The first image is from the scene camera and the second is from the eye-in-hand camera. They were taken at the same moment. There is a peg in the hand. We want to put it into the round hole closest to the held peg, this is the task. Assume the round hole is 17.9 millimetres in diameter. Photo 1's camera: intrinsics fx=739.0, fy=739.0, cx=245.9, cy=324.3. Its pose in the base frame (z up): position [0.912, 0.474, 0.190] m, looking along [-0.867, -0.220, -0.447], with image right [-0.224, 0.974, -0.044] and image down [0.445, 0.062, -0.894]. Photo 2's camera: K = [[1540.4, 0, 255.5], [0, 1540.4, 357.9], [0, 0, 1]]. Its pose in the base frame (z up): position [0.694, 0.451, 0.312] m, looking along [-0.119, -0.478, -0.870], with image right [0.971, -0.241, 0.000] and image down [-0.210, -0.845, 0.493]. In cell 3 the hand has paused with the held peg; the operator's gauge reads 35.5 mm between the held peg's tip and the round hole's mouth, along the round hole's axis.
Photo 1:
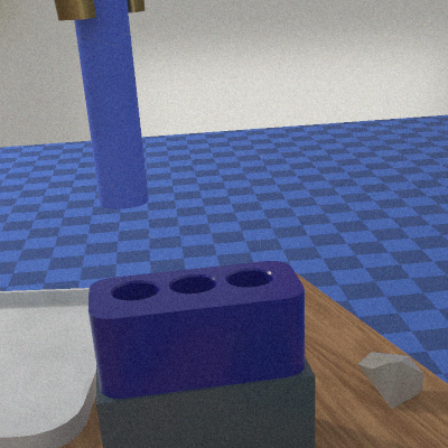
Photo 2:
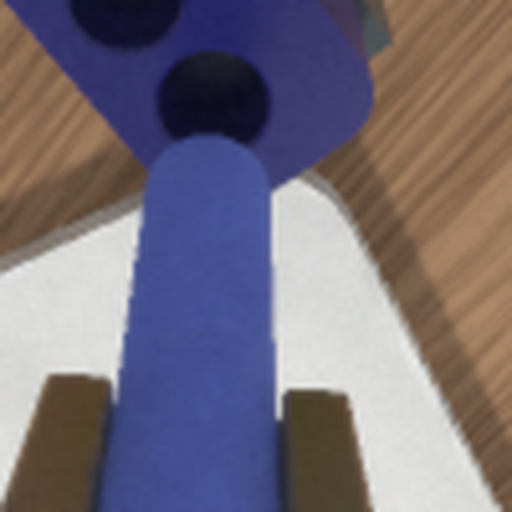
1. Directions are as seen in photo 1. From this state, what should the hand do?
It's lined up and straight, so guide it straight in.
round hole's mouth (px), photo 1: (135, 290)
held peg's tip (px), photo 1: (124, 201)
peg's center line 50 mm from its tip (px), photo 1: (106, 57)
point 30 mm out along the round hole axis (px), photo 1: (126, 215)
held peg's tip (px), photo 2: (207, 194)
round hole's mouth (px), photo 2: (213, 105)
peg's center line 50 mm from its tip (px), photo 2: (197, 371)
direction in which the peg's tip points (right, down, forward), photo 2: [0.00, -0.49, 0.87]
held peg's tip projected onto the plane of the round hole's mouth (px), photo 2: (213, 106)
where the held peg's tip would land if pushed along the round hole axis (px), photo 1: (135, 290)
